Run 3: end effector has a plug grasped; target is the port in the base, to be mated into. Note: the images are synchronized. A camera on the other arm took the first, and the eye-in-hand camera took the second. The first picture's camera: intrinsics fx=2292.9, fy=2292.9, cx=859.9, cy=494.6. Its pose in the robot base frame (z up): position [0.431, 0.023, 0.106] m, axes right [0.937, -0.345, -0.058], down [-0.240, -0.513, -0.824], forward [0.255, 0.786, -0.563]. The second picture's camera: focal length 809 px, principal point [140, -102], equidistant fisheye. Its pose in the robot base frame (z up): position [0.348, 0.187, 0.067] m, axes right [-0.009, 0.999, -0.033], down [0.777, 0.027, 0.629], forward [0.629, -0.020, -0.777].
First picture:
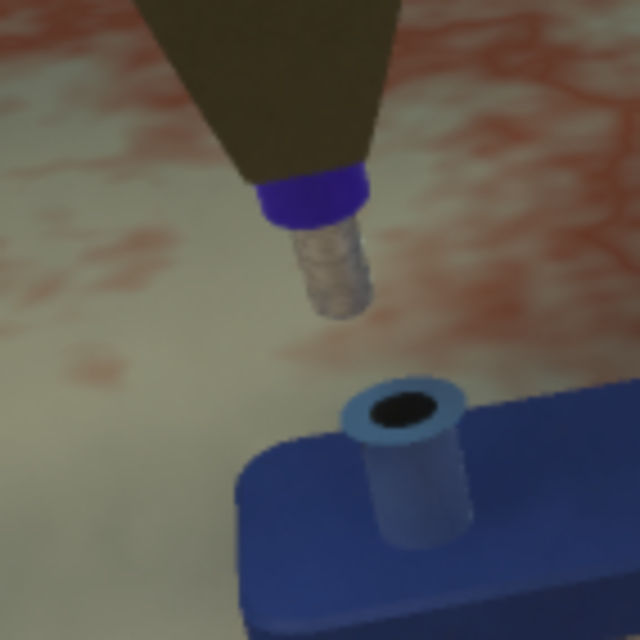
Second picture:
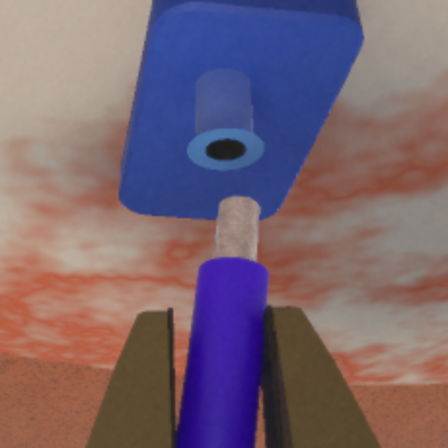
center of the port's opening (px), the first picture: [403, 410]
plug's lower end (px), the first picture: [345, 306]
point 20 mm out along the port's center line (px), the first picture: [362, 205]
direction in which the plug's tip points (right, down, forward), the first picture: [0.07, 0.75, 0.66]
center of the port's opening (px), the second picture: [225, 149]
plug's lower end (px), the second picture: [239, 202]
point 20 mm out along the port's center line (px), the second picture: [230, 274]
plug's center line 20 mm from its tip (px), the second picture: [227, 337]
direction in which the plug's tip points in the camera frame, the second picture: [0.15, -0.58, 0.80]
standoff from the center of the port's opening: 10.6 mm
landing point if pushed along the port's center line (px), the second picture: [236, 138]
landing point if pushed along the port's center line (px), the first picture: [367, 411]
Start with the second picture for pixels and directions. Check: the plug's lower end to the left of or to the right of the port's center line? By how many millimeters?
1.6 mm right
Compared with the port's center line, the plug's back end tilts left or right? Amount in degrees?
6 deg left
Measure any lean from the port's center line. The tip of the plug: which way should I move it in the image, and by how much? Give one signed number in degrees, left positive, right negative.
6°
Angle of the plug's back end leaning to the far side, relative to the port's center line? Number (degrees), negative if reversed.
-4
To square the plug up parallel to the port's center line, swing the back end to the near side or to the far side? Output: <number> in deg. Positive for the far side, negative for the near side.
4
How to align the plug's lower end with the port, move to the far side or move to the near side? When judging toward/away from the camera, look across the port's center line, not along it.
far side
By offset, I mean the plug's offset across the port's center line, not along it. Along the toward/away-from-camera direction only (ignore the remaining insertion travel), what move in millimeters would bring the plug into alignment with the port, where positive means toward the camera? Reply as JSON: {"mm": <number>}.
{"mm": -2.8}
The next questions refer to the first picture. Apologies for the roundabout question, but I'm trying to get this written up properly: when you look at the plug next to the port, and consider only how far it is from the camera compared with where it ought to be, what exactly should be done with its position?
Move it closer to the camera
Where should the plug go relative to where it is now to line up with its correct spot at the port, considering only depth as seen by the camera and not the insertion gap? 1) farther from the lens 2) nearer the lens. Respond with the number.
2
